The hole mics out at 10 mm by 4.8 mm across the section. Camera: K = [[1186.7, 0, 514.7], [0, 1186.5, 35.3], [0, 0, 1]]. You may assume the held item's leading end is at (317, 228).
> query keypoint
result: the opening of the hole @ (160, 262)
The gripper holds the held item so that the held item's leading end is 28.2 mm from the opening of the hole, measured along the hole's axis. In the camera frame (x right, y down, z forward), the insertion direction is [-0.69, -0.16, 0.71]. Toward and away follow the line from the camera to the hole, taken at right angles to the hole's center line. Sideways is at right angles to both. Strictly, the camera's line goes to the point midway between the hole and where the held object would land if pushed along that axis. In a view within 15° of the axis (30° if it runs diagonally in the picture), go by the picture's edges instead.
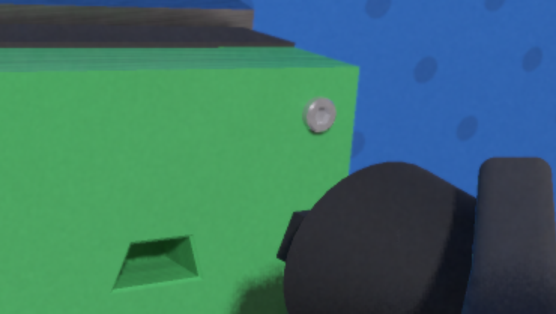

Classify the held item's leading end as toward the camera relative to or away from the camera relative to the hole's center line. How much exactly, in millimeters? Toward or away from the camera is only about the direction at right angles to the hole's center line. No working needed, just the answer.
Toward, 6.3 mm
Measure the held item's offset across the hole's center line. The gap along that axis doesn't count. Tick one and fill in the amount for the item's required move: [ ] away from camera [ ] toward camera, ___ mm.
Away from camera, 6.3 mm
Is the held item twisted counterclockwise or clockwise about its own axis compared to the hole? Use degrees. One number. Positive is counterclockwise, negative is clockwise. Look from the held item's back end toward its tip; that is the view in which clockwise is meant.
-1
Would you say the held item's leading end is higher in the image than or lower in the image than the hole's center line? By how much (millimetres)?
Higher, 10.0 mm
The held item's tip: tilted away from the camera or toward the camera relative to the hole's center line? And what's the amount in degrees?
Toward, 5°
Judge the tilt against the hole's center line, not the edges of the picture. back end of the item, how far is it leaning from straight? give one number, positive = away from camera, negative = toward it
+5°
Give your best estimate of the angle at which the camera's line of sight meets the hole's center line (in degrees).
34°
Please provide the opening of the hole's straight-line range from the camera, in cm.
13.6 cm
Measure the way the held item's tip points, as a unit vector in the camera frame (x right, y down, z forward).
[-0.73, -0.19, 0.65]
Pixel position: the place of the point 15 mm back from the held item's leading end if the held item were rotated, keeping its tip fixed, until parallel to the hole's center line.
(422, 279)
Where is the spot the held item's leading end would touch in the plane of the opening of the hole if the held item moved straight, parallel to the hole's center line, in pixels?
(167, 155)
